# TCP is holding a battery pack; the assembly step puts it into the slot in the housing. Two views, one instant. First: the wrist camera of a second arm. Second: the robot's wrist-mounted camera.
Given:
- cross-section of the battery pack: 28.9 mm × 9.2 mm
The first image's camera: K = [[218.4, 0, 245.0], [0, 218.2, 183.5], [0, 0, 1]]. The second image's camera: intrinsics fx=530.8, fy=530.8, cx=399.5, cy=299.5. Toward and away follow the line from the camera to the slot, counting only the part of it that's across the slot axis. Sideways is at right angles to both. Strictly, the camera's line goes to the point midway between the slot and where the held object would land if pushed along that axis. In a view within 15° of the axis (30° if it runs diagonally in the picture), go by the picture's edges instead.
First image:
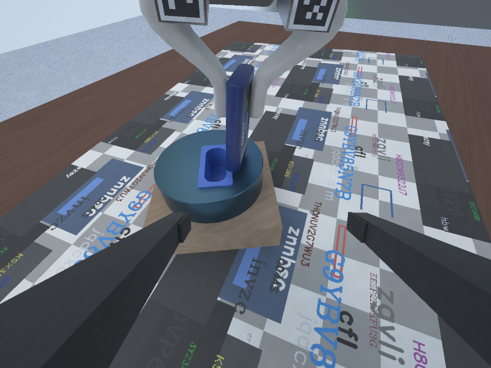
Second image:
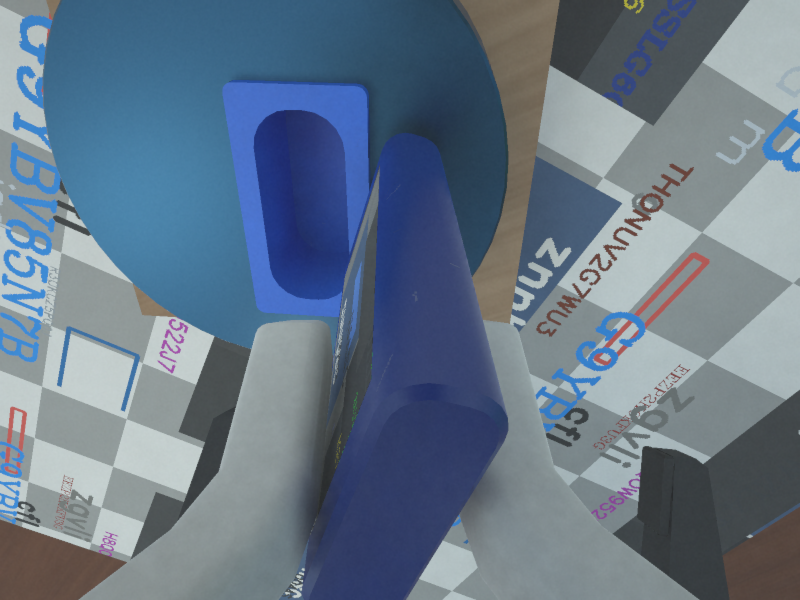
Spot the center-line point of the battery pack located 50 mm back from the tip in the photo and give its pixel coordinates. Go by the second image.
(391, 466)
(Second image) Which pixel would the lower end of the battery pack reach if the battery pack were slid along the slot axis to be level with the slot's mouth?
(391, 213)
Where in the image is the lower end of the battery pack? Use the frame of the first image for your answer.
(236, 158)
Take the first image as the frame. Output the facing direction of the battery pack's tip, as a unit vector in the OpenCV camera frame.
[-0.07, 0.67, 0.74]
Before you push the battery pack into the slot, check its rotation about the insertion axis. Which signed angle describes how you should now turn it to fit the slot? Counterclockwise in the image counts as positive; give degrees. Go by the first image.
+17°
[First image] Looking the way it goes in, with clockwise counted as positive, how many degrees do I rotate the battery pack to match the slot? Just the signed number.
-17
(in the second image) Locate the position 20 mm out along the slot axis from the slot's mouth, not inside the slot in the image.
(270, 273)
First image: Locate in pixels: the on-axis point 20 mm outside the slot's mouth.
(211, 139)
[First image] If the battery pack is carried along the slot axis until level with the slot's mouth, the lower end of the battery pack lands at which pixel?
(237, 161)
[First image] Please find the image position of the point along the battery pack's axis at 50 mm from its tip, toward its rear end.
(240, 85)
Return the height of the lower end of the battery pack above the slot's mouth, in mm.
2.3 mm
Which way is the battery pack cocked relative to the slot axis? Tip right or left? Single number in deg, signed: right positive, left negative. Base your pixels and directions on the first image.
-6
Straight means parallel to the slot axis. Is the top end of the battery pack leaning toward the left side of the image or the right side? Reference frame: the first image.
Right side
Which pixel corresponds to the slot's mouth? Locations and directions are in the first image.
(215, 163)
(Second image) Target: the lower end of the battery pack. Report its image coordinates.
(389, 219)
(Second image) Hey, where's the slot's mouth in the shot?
(304, 214)
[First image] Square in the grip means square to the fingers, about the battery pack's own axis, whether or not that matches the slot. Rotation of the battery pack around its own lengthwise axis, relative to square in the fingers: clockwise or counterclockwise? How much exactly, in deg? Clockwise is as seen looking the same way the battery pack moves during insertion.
Clockwise, 17°
